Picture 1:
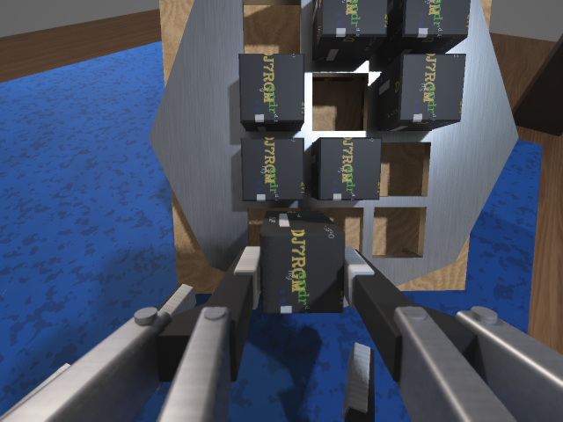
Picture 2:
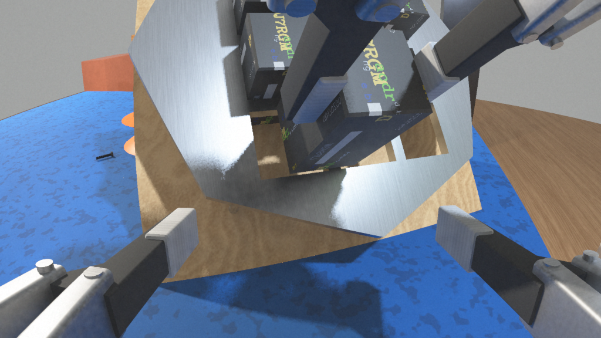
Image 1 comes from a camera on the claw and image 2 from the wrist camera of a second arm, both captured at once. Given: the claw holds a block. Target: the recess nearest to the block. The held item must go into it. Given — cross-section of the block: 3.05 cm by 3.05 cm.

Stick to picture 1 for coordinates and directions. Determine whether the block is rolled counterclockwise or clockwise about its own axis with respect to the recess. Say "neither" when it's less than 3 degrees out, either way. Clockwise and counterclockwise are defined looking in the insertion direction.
neither
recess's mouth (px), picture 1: [274, 234]
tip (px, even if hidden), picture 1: [293, 236]
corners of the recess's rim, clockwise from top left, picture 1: [247, 208], [300, 207], [300, 259], [248, 259]
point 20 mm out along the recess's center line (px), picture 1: [273, 242]
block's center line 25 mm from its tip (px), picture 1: [296, 248]
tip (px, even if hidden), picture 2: [315, 136]
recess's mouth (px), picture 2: [289, 141]
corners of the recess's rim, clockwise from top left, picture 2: [249, 112], [314, 107], [328, 170], [260, 180]
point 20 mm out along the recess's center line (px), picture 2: [301, 123]
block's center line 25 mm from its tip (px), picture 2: [336, 113]
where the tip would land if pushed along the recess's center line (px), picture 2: [312, 140]
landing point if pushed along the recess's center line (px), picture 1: [292, 235]
